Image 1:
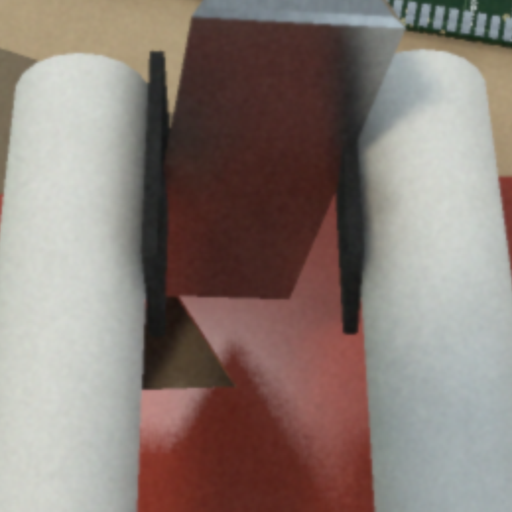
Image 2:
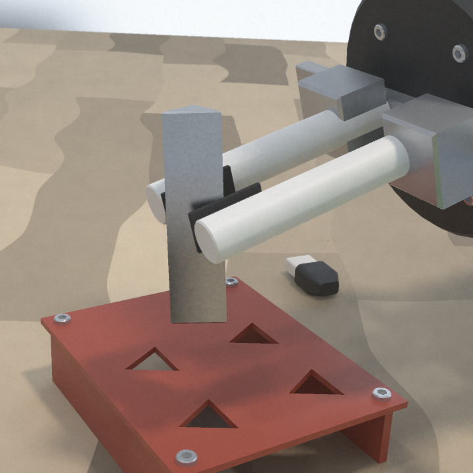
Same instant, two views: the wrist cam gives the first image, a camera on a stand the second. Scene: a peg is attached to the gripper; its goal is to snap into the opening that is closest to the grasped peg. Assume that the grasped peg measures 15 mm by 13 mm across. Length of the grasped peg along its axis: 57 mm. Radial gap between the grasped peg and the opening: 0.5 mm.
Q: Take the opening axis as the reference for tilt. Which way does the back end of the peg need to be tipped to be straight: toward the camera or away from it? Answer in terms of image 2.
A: The back end needs to be tipped toward the camera.
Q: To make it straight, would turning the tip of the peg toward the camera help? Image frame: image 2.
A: No
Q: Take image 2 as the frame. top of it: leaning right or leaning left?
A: left
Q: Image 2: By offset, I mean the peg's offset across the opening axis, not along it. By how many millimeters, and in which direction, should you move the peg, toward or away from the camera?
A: 5.5 mm toward the camera
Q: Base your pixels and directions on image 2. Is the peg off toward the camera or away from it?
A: away
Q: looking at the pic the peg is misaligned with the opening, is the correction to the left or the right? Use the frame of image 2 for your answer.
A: to the right
